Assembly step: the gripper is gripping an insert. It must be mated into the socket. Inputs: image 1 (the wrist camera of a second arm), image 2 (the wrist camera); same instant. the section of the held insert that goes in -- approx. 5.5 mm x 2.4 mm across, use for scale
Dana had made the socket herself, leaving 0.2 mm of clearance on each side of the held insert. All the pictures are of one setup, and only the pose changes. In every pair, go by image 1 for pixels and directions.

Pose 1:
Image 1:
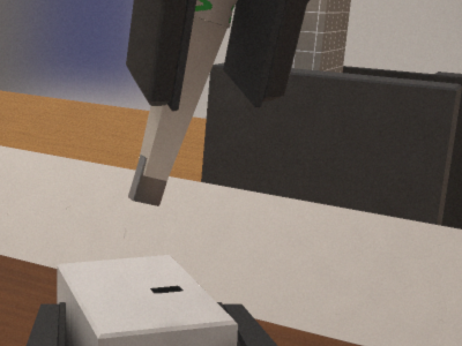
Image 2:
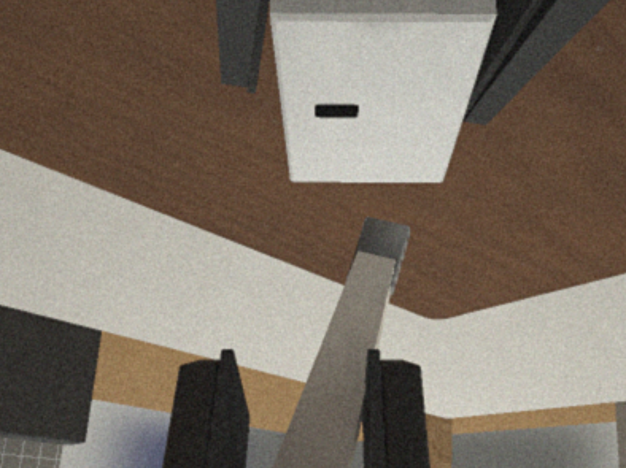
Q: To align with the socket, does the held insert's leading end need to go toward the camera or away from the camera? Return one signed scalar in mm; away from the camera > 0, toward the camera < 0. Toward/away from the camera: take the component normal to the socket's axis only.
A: 5.4
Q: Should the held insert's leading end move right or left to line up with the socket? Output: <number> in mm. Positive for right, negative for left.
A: 4.5
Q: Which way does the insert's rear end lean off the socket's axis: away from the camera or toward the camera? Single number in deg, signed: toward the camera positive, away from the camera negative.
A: -6.2
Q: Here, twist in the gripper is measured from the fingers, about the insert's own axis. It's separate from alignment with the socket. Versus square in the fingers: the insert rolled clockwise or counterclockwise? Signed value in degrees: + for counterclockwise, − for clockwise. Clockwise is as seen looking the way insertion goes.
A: 4.6

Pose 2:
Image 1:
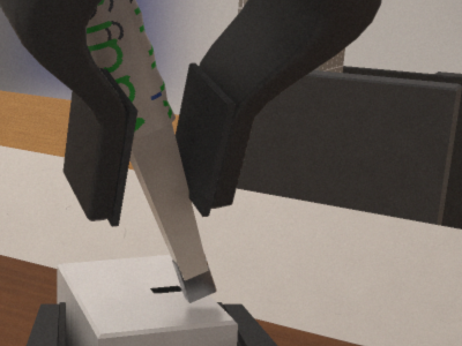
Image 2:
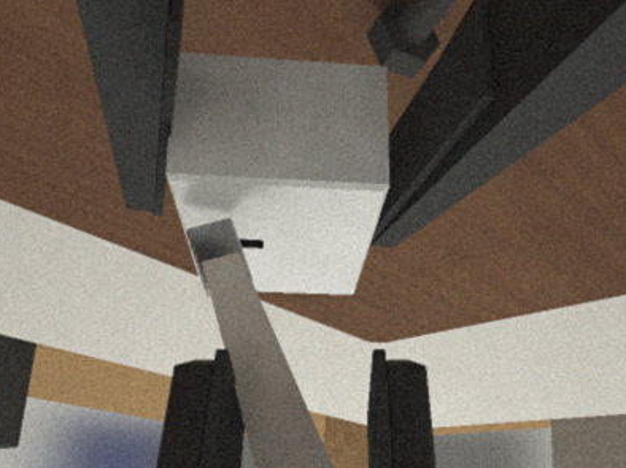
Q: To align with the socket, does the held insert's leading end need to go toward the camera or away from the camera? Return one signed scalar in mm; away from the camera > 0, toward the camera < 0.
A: 6.8
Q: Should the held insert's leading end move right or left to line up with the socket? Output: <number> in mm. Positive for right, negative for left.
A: -6.1
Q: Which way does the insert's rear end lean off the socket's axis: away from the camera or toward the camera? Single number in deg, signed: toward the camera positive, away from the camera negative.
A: 8.3
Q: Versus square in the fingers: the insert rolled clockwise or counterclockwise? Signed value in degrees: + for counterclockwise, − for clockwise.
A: -7.1

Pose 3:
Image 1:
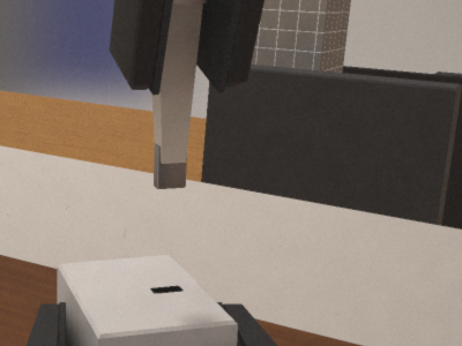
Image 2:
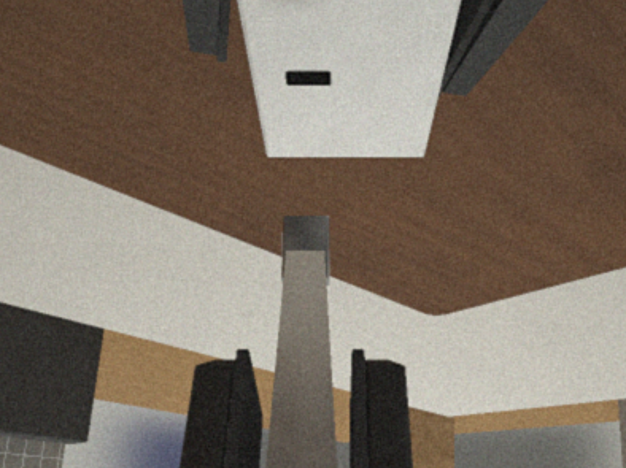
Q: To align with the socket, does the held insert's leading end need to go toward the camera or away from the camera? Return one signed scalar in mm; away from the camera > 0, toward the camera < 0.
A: 0.0
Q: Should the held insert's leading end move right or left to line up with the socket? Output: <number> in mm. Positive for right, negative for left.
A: 0.0
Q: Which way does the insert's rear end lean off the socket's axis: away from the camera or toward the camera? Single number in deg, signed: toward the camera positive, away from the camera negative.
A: 0.0
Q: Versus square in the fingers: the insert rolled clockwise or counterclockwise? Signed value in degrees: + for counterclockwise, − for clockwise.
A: 0.0

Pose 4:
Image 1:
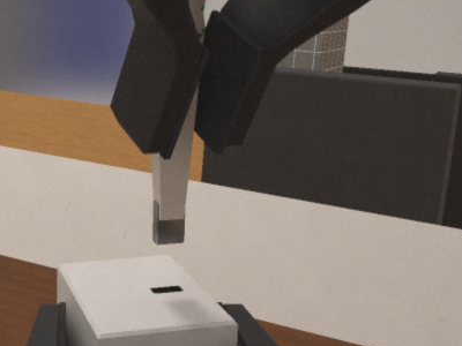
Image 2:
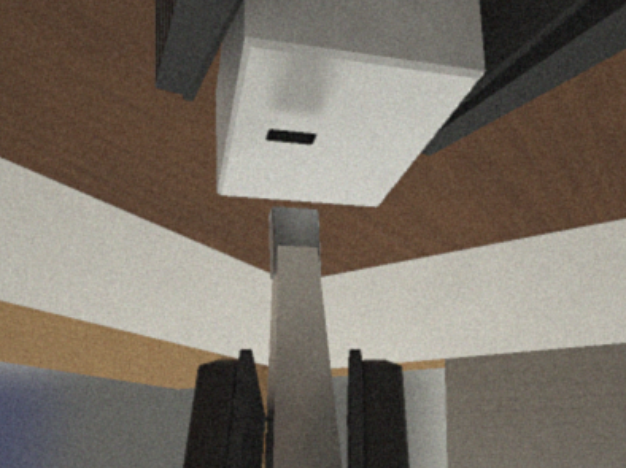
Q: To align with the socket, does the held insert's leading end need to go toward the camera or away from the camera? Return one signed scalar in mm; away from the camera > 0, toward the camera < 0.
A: 0.0
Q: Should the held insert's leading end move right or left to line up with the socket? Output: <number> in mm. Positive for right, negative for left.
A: 0.0
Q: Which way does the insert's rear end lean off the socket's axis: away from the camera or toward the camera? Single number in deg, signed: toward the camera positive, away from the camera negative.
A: 0.0
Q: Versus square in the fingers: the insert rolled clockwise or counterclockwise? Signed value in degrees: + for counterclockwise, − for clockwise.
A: -15.3

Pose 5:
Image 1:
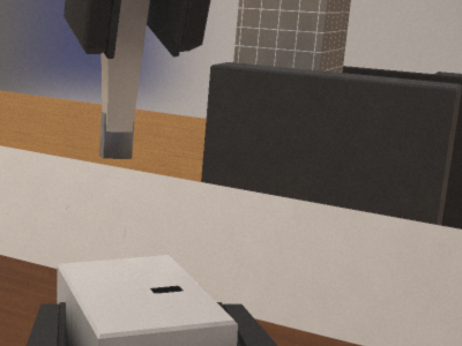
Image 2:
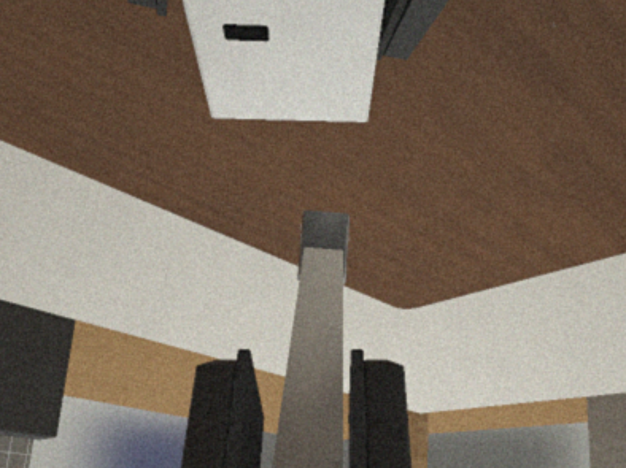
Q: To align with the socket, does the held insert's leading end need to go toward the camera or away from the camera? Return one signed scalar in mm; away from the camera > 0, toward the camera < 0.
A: 3.7
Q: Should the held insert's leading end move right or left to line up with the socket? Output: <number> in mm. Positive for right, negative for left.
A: 9.6
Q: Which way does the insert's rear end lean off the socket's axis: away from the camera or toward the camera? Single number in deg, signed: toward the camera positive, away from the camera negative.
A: -4.0
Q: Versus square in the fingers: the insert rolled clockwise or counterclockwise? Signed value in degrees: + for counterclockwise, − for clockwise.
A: -3.5
